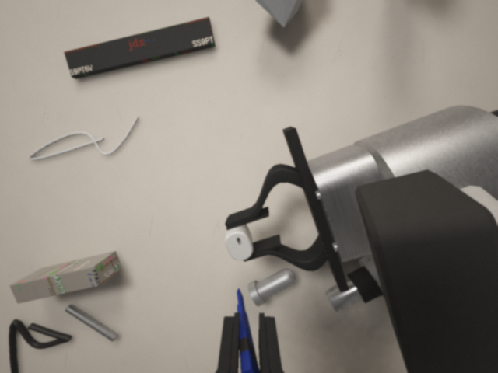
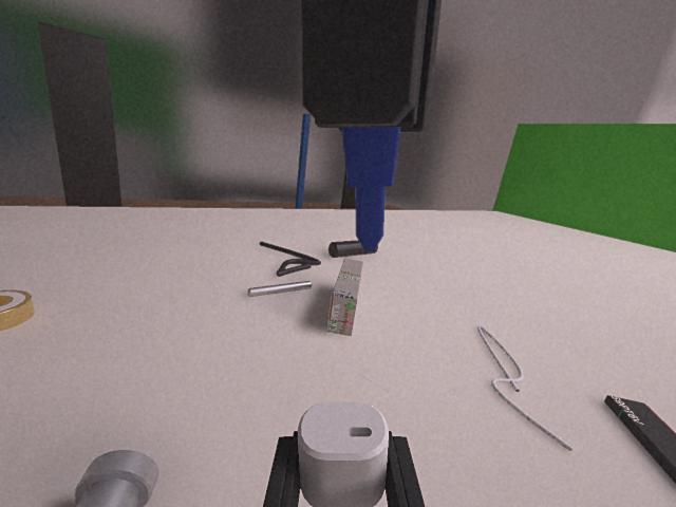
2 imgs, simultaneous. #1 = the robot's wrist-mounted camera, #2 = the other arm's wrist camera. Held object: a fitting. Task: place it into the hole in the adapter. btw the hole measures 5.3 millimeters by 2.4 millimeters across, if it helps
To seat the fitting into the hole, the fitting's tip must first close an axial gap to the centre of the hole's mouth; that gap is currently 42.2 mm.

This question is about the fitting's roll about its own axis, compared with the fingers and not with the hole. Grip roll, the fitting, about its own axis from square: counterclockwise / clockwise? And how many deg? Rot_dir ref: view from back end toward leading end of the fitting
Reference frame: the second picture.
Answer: counterclockwise, 21°

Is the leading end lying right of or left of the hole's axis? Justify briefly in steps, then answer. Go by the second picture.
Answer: Leading end at [369, 249], hole at [359, 431]
Gap along the axis ≈ 42.2 mm
Pushed straight in, it lands at [362, 438]
Its miss has a component of 3.3 px right
Scale that way ≈ 4.66 px/mm
Offset = 3.3 / 4.66 = 0.7 mm
Answer: right

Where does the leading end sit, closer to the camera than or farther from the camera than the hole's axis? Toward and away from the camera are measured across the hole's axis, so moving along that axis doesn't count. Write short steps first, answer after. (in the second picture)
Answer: The second picture: leading end at [369, 249], hole at [359, 431]
The first picture: leading end at [239, 289], hole at [239, 241]
Let g be the gap along the axis, d the offset away from the second picture's camera, and s the offset to the right in the second picture
s ≈ 0.7 mm
In the second picture it looks 26.5 mm out along the axis: 0.65 g + 0.76 d - 0.01 s = 26.5
In the first picture it looks 1.1 mm across the axis (right is positive): -0.94 d - 0.33 s = 1.1
Solving: g = 42.4 mm, d = -1.4 mm
Answer: closer

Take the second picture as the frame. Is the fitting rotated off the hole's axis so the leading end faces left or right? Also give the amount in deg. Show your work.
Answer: Leading end at [369, 249]
10 mm back along its center line: [370, 191]
If it were straight, that would be at [371, 189]
The difference has a component of 1.5 px left
At about 6.43 px/mm, that's 1.5 / 6.43 = 0.2 mm
Its back end leans asin(0.2 / 10) = 1° that way, so its leading end points right
Answer: right, 1°

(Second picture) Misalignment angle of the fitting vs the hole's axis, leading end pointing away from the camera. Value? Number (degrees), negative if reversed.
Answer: 7
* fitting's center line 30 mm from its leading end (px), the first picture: [249, 362]
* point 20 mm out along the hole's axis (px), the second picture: [362, 354]
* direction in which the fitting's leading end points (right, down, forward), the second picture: [0.04, 0.90, 0.43]
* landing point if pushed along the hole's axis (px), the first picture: [241, 239]

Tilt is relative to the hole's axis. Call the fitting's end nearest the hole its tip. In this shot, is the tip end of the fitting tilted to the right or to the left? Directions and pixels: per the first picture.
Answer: It's tilted to the left.

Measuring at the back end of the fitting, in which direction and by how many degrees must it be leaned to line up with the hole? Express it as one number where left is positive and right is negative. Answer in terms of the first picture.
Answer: +7°

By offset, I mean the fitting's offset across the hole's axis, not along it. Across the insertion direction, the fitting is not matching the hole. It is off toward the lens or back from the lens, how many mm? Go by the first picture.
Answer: Toward the lens, 1.1 mm.

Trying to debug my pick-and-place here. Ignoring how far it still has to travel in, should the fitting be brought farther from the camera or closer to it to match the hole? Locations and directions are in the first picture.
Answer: Farther
